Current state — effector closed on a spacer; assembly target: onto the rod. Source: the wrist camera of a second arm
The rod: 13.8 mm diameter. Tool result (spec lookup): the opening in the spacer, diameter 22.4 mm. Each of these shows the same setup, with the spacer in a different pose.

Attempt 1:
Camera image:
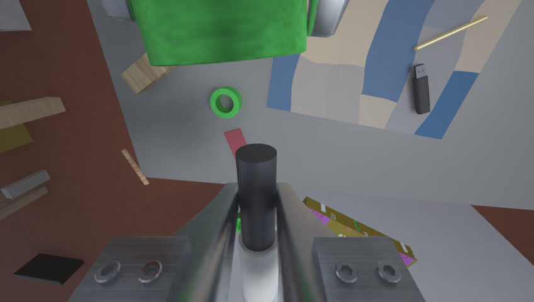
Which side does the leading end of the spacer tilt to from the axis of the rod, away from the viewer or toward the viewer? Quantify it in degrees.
Toward, 1°
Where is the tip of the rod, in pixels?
(256, 152)
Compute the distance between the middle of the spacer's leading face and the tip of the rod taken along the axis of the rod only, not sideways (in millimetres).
29.3 mm

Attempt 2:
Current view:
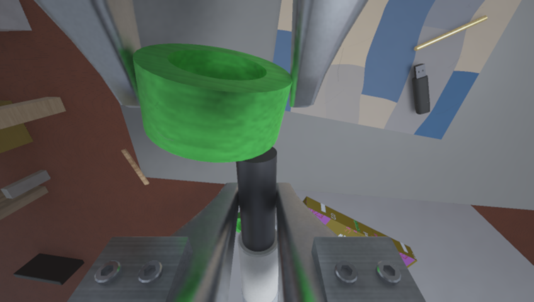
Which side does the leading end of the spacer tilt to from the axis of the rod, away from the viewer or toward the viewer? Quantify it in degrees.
Away, 9°
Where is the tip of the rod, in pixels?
(256, 152)
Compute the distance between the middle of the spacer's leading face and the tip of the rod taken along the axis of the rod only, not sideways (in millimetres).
12.6 mm

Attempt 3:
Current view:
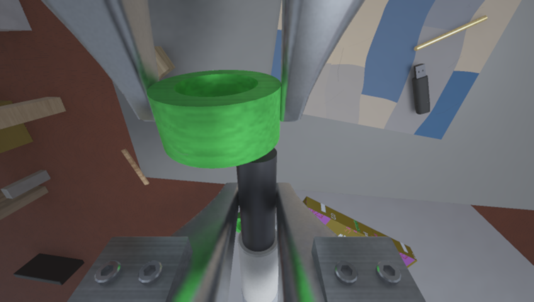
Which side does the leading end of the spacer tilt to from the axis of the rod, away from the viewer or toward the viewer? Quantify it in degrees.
Away, 5°
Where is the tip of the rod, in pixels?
(256, 152)
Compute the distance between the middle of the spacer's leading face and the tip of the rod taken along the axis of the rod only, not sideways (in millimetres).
6.5 mm

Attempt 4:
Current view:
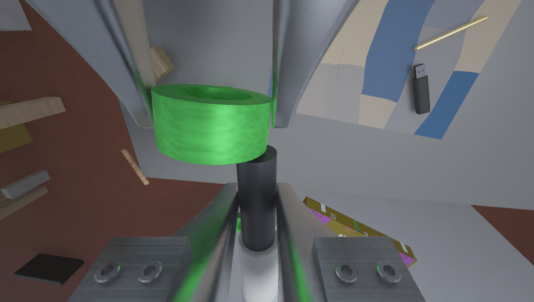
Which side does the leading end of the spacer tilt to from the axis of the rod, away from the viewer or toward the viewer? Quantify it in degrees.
Toward, 4°
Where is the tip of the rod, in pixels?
(256, 152)
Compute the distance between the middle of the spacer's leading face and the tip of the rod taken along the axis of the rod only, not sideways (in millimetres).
2.9 mm

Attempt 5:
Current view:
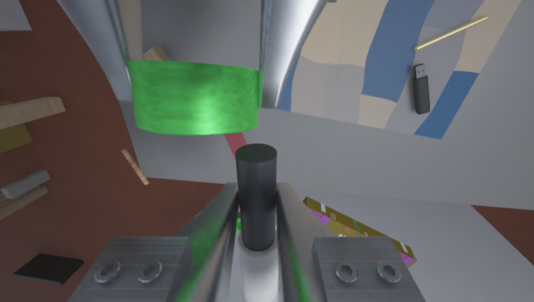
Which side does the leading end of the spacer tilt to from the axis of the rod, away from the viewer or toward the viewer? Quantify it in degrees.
Toward, 10°
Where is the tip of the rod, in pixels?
(256, 152)
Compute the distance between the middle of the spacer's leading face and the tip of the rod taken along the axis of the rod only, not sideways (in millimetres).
10.0 mm

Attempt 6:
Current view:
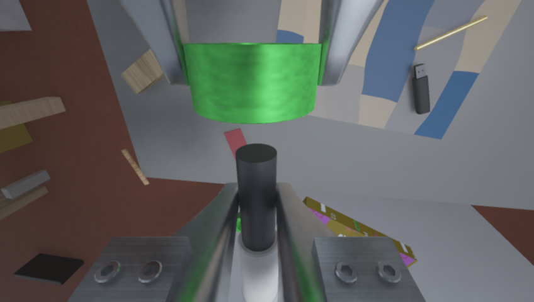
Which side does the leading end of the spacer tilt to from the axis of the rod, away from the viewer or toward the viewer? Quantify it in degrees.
0°
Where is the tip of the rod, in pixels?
(256, 152)
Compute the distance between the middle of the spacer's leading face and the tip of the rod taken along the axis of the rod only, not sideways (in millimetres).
16.2 mm

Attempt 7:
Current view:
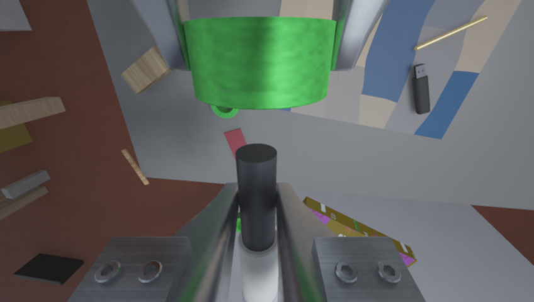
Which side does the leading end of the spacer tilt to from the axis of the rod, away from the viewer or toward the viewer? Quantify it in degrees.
0°
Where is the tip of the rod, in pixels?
(256, 152)
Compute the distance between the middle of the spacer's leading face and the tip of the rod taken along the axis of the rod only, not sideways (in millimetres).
20.4 mm

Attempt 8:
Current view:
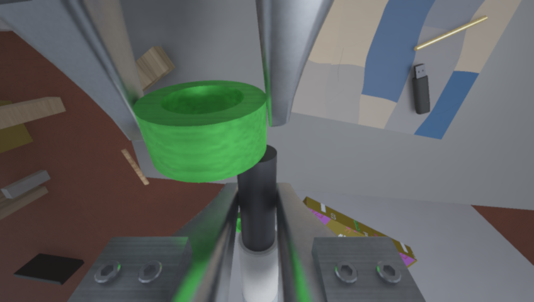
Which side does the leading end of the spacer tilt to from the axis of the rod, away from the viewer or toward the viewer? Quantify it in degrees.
Away, 6°
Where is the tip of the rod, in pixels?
(256, 152)
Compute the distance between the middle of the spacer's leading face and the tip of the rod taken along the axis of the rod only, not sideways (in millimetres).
2.9 mm
